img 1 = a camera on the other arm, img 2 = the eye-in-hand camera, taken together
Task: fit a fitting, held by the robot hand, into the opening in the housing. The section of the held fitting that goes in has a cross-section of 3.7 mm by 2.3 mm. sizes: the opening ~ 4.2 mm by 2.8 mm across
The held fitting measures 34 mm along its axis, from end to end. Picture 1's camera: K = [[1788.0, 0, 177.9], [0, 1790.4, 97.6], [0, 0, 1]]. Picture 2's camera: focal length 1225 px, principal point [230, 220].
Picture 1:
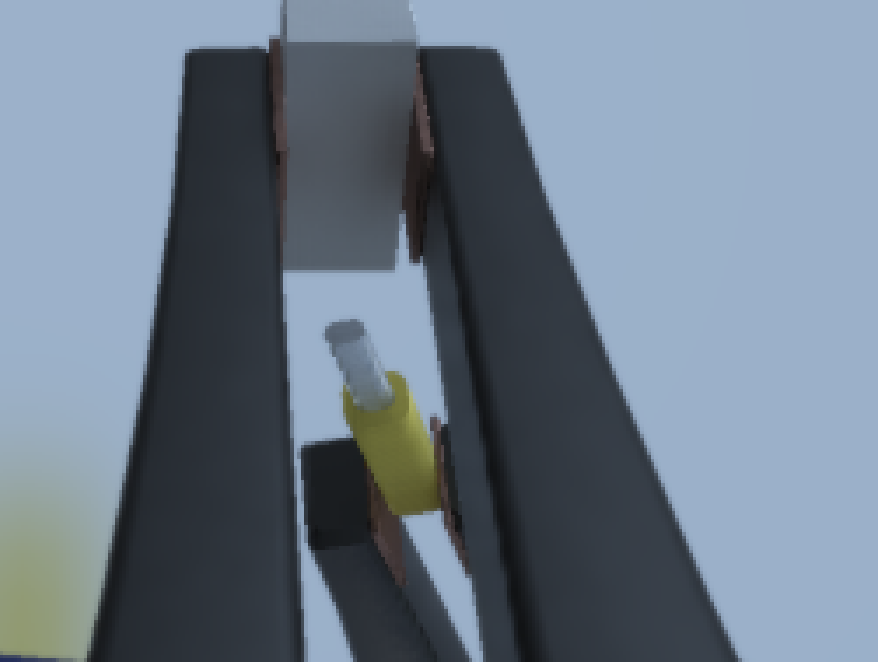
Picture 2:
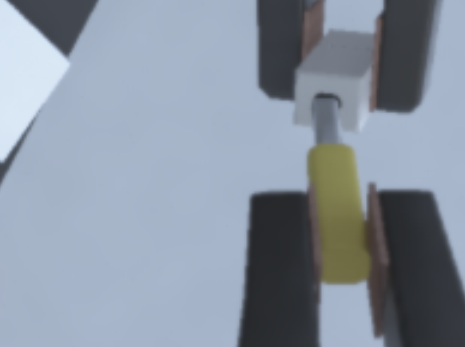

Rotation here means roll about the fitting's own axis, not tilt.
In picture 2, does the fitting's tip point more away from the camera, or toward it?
Away
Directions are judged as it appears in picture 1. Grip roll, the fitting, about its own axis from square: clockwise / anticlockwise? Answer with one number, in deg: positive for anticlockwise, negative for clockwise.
0
